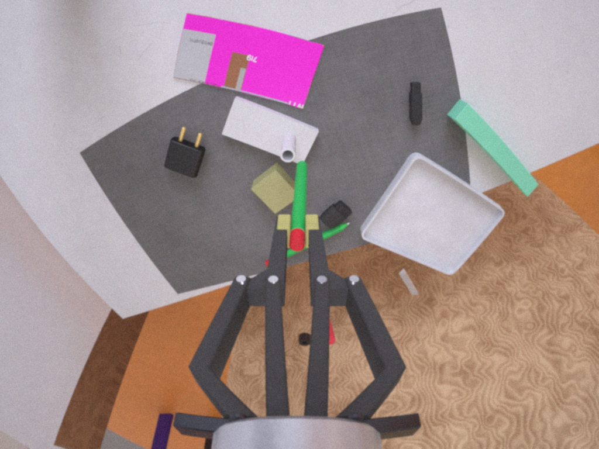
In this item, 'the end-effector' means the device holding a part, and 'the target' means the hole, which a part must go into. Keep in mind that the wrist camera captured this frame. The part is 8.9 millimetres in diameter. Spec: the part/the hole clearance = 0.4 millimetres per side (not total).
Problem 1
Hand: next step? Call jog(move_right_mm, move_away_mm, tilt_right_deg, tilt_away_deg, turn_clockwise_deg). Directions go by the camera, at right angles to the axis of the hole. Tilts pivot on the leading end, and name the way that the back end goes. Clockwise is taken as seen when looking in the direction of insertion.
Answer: jog(-13.0, -4.5, 2, 0, 0)
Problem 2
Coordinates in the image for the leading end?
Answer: (302, 160)
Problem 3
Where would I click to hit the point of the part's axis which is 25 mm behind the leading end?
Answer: (301, 172)
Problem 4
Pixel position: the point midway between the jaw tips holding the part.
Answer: (298, 224)
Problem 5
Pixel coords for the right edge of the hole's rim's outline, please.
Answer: (293, 155)
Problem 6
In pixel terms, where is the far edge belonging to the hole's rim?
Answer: (287, 160)
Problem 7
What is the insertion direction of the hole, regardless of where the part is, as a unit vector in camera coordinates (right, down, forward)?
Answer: [0.00, -0.56, 0.83]
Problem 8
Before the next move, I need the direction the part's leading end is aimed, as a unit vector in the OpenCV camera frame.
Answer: [0.03, -0.56, 0.83]
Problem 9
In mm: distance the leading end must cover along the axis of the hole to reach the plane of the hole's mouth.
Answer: 0 mm
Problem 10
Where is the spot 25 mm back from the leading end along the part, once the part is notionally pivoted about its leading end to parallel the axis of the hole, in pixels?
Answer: (302, 172)
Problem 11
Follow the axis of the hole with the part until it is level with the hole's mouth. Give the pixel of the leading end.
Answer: (302, 160)
